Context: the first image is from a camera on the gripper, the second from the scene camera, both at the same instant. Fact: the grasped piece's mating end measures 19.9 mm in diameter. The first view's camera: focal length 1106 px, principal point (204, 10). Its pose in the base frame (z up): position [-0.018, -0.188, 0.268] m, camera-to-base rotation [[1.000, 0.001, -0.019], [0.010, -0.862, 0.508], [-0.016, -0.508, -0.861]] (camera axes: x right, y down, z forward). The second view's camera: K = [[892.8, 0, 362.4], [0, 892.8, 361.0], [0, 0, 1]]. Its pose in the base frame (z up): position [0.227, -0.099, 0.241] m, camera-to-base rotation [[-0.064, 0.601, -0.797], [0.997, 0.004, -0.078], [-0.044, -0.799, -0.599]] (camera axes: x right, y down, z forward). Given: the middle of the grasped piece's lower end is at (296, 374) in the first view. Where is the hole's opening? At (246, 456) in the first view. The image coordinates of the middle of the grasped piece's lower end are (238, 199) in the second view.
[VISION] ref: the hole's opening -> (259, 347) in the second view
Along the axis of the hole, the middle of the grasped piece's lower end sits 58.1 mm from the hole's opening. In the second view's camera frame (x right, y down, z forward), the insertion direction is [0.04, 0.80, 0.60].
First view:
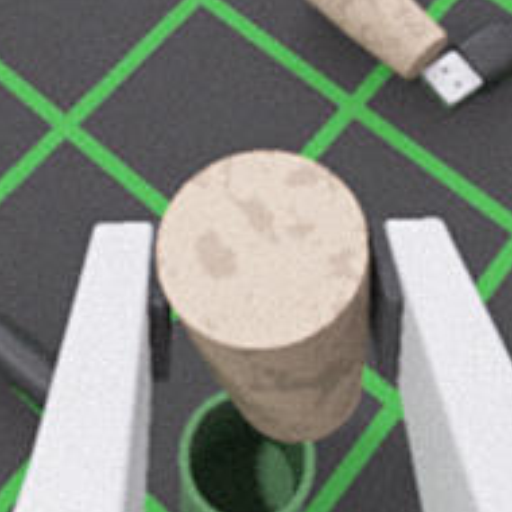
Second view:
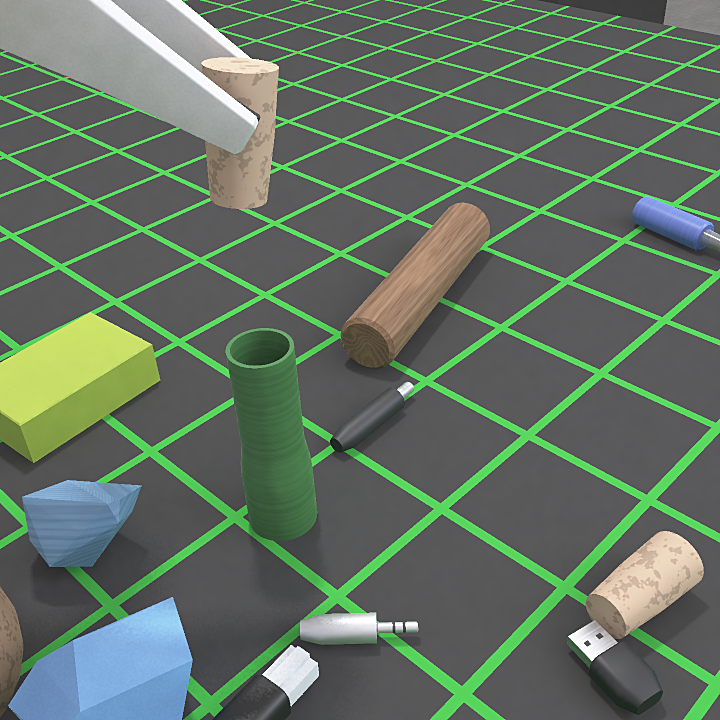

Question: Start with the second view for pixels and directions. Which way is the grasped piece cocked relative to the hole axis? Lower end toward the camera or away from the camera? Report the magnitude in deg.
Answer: Toward, 6.6°

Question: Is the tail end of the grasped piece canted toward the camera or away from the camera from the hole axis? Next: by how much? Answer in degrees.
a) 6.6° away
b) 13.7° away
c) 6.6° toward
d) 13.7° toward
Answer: a

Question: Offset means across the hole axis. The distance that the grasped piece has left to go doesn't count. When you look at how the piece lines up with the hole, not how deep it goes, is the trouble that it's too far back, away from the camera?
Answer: No

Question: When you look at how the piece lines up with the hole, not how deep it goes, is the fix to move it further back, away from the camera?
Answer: Yes
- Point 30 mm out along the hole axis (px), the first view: (250, 424)
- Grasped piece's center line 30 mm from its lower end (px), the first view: (270, 278)
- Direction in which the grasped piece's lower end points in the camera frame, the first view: [0.16, 0.60, 0.79]
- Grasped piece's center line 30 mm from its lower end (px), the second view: (240, 96)
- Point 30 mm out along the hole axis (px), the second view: (249, 271)
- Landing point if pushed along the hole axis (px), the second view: (260, 356)
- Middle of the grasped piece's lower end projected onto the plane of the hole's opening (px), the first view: (277, 449)
